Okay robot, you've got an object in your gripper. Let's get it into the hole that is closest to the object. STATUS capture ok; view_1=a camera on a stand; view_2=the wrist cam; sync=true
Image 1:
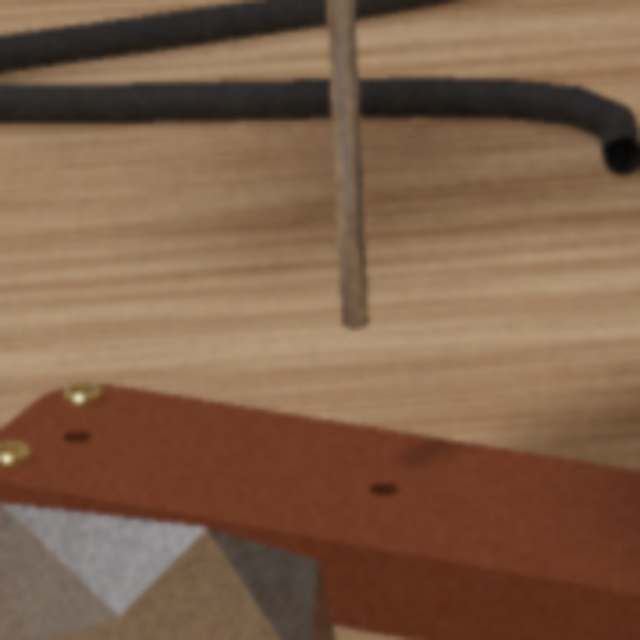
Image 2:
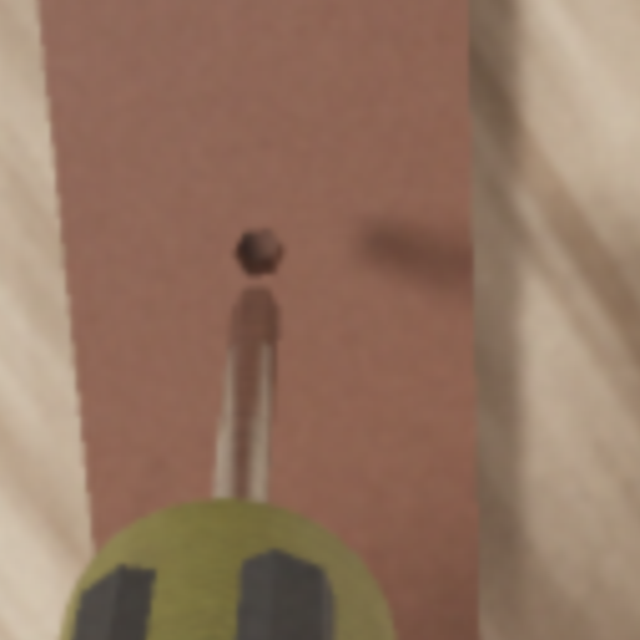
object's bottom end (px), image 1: [355, 325]
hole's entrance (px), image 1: [384, 489]
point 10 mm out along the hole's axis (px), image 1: [382, 408]
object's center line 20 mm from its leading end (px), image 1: [348, 162]
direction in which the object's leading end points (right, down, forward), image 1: [0.04, 0.97, 0.23]
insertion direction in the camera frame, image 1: [0.02, 0.98, 0.18]
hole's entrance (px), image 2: [259, 252]
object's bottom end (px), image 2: [256, 307]
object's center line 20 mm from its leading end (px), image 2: [246, 425]
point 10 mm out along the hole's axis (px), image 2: [262, 300]
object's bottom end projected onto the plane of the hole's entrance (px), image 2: [250, 211]
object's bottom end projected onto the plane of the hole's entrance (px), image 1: [358, 486]
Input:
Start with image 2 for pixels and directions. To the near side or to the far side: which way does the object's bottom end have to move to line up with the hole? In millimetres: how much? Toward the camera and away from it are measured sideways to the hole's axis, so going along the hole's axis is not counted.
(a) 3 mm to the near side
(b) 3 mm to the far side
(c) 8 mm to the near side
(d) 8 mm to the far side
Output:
b
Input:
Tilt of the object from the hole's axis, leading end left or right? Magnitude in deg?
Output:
2.7° right
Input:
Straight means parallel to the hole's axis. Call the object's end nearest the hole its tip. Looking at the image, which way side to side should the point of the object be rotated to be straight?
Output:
Left
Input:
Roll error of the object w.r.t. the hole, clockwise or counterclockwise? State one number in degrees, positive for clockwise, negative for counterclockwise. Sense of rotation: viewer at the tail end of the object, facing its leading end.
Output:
+4.0
